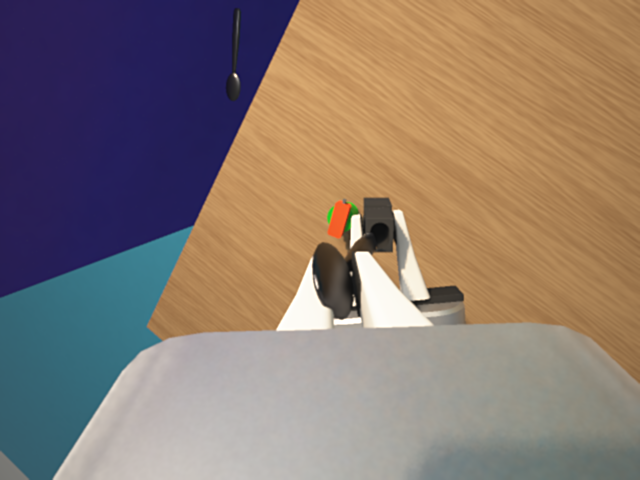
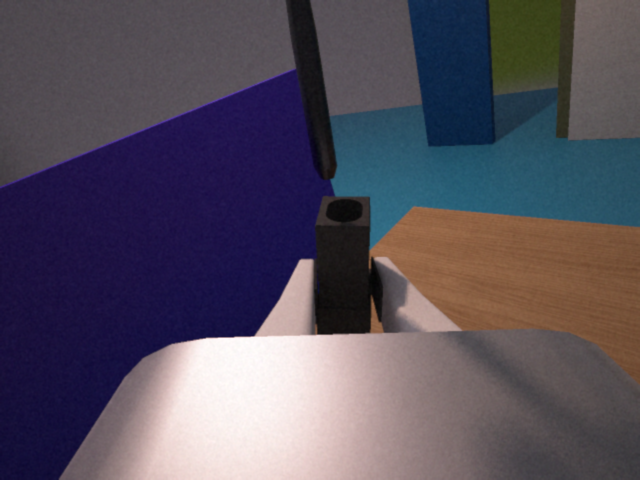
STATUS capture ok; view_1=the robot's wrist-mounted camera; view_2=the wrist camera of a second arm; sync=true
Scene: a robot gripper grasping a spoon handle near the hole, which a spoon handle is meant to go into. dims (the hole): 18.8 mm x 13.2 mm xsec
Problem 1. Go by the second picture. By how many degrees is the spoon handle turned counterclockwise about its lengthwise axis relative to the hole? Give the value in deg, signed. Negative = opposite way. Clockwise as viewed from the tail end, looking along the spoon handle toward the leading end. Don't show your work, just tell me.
23
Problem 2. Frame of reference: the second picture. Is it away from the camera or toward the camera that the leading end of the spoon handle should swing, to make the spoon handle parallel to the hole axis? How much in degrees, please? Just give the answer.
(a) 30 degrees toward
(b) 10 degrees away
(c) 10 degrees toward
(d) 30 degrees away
b
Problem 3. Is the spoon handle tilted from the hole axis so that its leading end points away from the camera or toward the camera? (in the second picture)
Toward
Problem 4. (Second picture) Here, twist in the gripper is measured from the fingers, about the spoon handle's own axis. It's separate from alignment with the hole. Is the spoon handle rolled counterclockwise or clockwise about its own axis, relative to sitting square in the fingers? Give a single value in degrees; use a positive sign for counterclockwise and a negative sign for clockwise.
21
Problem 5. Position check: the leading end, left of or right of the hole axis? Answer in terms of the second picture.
Left
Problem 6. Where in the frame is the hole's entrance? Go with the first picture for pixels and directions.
[379, 235]
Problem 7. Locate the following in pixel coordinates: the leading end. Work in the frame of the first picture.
[371, 240]
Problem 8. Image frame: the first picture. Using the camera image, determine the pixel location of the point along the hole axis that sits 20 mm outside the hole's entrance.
[381, 244]
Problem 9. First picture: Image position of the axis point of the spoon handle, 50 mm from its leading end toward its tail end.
[359, 252]
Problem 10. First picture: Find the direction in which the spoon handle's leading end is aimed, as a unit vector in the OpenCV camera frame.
[0.26, -0.12, 0.96]
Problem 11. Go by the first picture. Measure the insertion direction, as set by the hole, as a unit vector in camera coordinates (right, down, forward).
[0.11, -0.29, 0.95]
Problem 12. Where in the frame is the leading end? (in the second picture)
[327, 177]
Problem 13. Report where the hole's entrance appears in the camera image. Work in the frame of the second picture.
[344, 209]
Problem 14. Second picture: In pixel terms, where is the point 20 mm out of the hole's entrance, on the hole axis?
[344, 156]
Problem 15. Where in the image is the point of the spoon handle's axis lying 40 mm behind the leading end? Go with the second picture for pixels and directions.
[305, 50]
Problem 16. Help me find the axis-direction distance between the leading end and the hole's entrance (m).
0.0123 m
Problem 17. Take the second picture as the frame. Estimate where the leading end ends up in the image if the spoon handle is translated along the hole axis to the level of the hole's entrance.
[328, 209]
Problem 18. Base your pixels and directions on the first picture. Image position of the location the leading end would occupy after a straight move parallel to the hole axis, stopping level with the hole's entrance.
[370, 235]
